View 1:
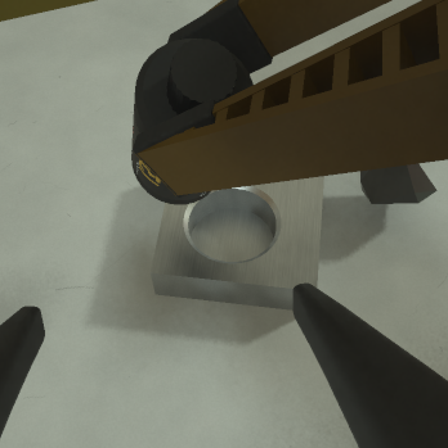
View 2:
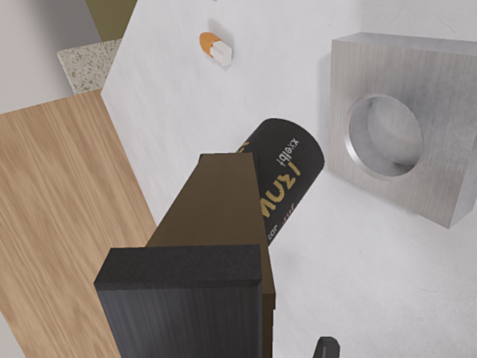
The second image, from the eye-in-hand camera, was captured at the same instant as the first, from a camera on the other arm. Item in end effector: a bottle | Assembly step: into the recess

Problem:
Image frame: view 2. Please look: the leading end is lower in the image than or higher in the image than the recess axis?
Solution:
higher
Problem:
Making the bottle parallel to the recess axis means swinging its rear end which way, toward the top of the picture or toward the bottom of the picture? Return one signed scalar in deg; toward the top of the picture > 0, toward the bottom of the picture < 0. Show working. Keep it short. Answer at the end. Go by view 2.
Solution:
Leading end at (292, 144)
20 mm back along its center line: (266, 178)
If it were straight, that would be at (255, 161)
The difference has a component of 20.0 px toward the bottom of the picture
At about 2.5 px/mm, that's 20.0 / 2.5 = 8.0 mm
Its rear end leans asin(8.0 / 20) = 24° that way, so its leading end points toward the top of the picture
So: 24
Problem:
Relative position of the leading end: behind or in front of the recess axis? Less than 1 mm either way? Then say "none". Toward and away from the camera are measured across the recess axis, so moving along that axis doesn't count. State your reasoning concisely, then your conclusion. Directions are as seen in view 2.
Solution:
View 2: leading end at (292, 144), recess at (379, 139)
View 1: leading end at (177, 161), recess at (232, 221)
Let g be the gap along the axis, d the offset away from view 2's camera, and s the offset downward in view 2
s ≈ -13.8 mm
In view 2 it looks 30.9 mm out along the axis: 0.66 g + 0.75 d + 0.05 s = 30.9
In view 1 it looks 20.7 mm out along the axis: 0.57 g - 0.43 d - 0.7 s = 20.7
Solving: g = 30.7 mm, d = 15.1 mm
So: behind
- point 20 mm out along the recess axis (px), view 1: (233, 190)
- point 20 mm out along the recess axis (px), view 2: (347, 155)
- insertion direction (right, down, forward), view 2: [0.81, -0.38, 0.44]
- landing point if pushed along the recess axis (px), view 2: (342, 122)
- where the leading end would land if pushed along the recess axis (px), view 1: (182, 212)
